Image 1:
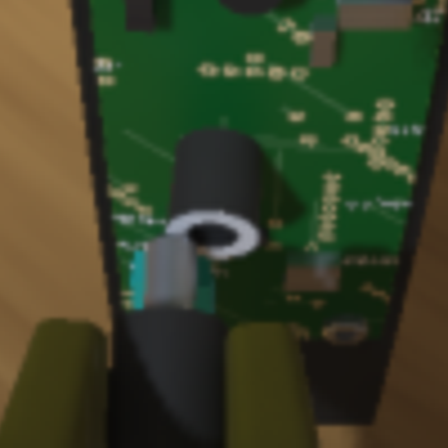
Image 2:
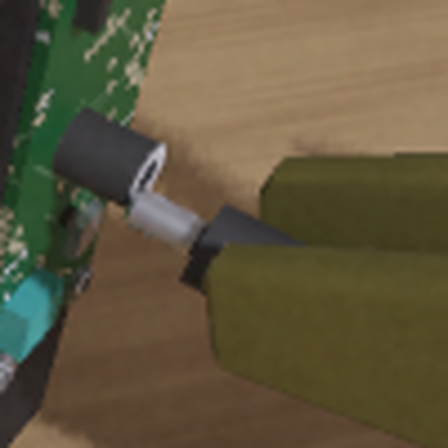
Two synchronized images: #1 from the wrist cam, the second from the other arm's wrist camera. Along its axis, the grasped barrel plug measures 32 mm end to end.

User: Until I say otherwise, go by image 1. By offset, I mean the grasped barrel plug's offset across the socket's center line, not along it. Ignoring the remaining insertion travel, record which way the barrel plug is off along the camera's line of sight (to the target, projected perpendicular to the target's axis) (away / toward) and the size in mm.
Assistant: Away, 1 mm
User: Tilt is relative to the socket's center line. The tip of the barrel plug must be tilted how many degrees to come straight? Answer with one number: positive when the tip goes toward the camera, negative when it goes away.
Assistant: -5°
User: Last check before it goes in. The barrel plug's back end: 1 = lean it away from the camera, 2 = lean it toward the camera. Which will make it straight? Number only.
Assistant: 2
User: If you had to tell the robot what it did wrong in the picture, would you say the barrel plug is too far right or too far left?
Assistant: I'd say it's too far left.
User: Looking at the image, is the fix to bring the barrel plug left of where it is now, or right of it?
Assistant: The fix is to bring it right.
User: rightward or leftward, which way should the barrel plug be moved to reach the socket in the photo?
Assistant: rightward
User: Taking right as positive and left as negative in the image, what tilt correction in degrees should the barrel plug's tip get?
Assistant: 4°
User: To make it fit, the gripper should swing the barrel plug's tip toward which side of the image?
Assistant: Right
